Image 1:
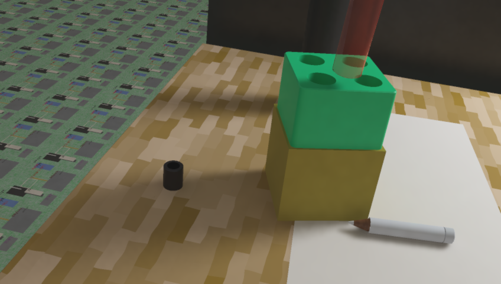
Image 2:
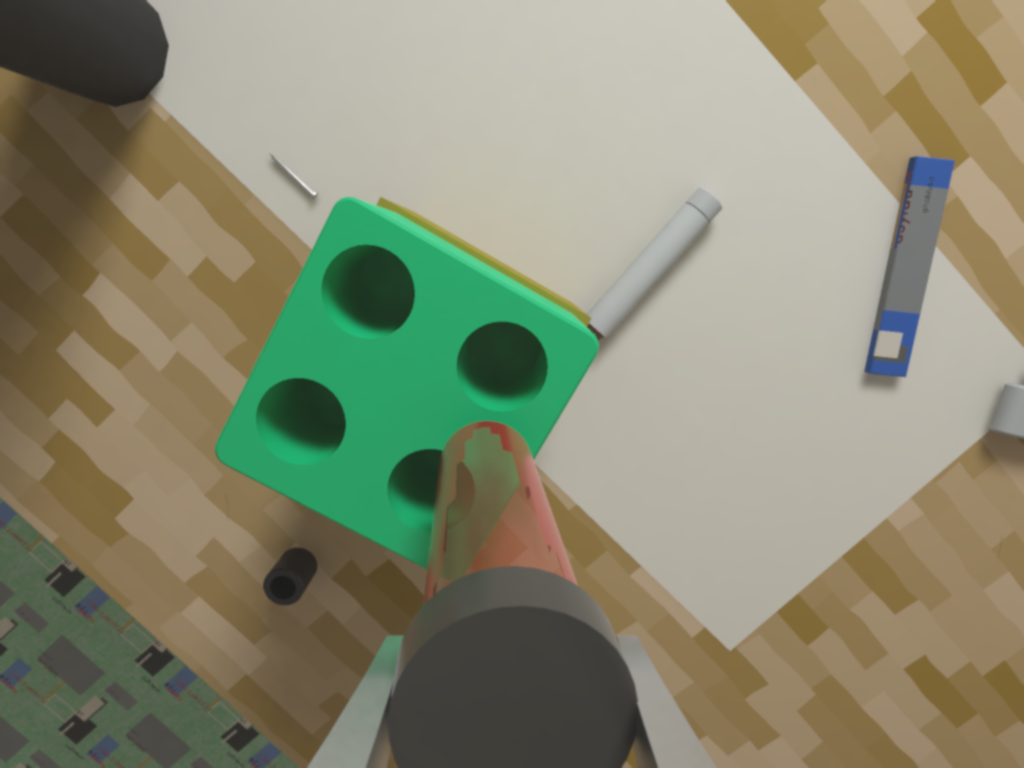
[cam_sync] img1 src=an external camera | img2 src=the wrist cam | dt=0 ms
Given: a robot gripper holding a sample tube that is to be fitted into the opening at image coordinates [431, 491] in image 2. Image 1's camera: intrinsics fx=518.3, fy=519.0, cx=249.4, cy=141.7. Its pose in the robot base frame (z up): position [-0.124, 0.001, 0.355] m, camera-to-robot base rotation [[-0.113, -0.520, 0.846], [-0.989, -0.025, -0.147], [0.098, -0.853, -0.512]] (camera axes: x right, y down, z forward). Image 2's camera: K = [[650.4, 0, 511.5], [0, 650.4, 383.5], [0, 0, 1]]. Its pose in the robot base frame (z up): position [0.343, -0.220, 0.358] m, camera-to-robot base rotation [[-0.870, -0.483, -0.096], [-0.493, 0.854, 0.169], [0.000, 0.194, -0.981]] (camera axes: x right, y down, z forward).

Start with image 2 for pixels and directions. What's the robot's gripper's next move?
Tilt the sample tube's tail end 3.9 degrees left, pivoting on its tip. Shift the sample tube 1.49 cm left and 1.69 cm farther from the camera. Then guide it straight in.

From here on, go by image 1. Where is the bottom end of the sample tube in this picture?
(346, 72)

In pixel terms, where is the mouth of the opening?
(321, 78)

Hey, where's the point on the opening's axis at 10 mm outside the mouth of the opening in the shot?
(323, 69)

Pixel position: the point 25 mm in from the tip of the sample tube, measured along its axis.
(353, 48)

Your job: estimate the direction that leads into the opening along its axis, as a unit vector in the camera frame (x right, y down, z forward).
[-0.10, 0.85, 0.51]

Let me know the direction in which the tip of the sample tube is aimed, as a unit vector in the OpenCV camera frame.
[-0.15, 0.82, 0.55]

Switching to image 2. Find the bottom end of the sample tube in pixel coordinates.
(486, 465)

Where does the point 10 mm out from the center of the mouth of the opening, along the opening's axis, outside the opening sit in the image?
(427, 502)

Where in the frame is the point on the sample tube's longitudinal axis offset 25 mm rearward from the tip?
(489, 493)

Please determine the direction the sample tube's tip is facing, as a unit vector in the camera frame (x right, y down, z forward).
[-0.07, -0.18, 0.98]

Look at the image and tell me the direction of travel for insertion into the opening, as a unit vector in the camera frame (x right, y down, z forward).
[0.00, -0.19, 0.98]

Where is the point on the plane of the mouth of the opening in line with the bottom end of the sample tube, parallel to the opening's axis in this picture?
(487, 453)

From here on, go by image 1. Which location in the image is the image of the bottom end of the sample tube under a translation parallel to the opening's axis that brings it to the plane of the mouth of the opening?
(344, 83)

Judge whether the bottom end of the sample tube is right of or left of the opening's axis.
Right

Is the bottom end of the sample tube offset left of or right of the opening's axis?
Right
